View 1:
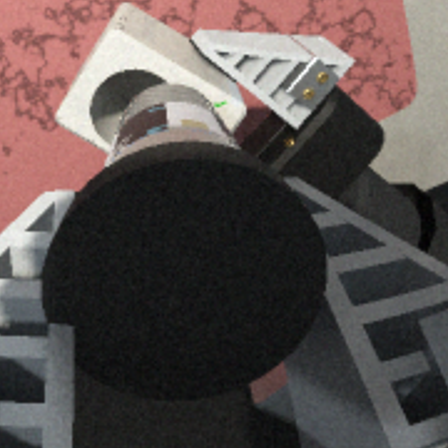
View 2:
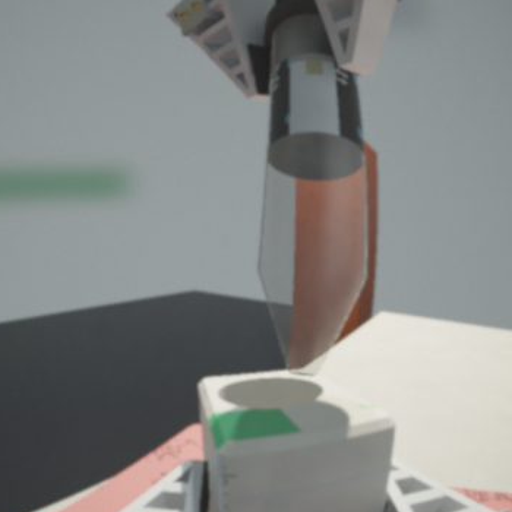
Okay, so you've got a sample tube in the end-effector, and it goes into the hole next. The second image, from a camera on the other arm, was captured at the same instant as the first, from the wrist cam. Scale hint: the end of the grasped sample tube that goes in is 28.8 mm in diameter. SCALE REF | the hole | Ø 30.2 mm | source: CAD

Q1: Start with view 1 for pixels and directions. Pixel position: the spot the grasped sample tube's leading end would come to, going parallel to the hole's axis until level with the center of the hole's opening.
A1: (167, 110)

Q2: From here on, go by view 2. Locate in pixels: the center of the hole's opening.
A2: (270, 390)

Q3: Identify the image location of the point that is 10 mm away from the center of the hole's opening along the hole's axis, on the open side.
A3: (269, 356)

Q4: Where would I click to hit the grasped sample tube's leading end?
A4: (302, 374)

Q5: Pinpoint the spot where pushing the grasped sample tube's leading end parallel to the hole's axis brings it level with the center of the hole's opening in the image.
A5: (302, 397)

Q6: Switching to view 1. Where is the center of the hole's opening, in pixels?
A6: (134, 111)

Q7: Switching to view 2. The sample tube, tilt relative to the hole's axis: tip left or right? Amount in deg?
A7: Left, 7.4°

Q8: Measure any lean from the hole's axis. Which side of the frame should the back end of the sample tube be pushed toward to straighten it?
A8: Left

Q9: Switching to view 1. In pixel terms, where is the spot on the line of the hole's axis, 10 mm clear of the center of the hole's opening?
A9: (132, 122)

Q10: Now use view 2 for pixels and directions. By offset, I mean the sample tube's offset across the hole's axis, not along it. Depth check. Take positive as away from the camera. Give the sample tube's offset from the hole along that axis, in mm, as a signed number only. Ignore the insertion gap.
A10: -7

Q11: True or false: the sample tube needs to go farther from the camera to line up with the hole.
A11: True

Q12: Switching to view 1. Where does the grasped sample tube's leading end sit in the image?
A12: (167, 117)

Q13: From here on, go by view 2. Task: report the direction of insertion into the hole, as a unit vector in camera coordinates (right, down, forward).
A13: [0.05, 1.00, 0.00]

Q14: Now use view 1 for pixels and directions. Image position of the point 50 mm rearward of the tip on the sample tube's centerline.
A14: (172, 154)

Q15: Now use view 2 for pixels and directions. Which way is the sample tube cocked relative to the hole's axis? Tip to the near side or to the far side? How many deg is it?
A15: Near side, 7.6°

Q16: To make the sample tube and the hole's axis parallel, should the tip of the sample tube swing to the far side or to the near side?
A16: Far side

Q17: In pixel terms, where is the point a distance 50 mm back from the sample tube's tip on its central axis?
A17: (315, 190)
